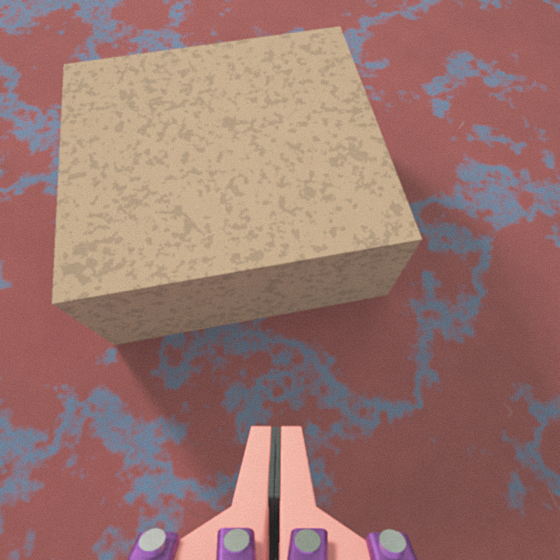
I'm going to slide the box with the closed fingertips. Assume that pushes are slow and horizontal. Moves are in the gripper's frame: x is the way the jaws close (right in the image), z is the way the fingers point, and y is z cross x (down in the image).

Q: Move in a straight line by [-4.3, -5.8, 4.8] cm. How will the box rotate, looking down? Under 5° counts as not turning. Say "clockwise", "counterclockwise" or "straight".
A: clockwise

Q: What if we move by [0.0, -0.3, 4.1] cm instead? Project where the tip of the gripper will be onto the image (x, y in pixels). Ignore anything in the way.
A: [278, 376]
